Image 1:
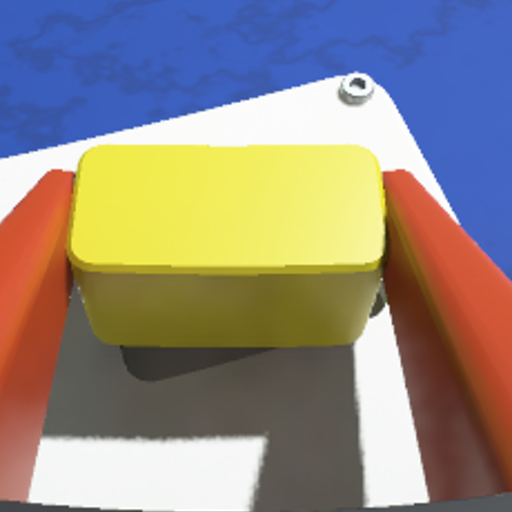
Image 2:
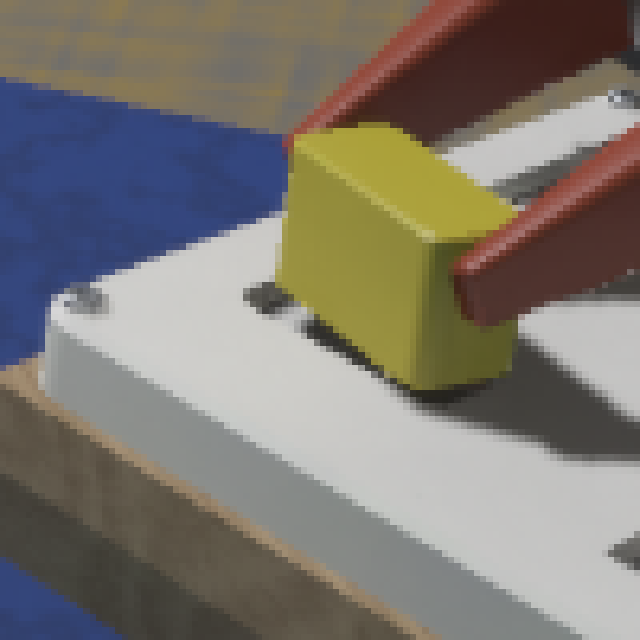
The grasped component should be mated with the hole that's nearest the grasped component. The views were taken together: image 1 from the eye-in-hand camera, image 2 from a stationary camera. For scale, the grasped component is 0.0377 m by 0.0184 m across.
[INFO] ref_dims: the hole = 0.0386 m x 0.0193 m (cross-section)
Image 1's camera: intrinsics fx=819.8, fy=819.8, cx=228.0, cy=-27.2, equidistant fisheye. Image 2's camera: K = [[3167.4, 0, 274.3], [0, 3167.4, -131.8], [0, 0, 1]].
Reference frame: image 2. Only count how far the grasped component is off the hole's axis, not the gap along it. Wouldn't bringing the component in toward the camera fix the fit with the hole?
No

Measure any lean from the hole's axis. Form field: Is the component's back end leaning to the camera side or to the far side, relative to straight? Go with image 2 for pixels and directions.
The back end leans 1.6° to the far side.

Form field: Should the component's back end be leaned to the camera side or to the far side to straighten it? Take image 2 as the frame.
The back end should be leaned 1.6° to the camera side.

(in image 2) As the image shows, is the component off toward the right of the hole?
Yes

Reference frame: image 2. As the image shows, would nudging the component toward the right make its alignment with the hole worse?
Yes

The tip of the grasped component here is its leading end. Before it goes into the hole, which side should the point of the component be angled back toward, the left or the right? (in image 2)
It should be angled back toward the left.

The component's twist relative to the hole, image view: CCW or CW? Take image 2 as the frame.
CW

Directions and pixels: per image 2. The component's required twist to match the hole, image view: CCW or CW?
CCW

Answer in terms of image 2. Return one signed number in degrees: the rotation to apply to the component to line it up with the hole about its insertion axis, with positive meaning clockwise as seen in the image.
-16.3
